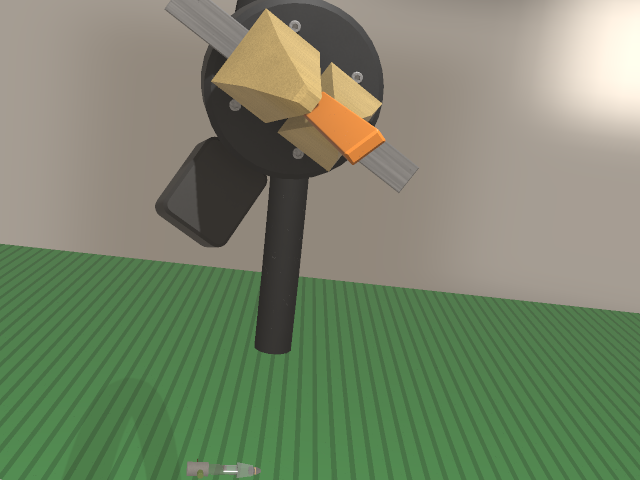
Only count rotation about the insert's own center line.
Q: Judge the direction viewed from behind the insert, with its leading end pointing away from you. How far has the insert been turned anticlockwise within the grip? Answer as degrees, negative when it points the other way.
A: 16
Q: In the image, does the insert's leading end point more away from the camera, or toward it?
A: toward
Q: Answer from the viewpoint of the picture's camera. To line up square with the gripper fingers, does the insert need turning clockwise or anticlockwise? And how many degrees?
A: 16 degrees anticlockwise
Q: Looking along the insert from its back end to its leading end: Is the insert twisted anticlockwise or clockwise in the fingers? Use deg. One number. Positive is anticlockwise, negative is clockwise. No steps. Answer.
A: 16
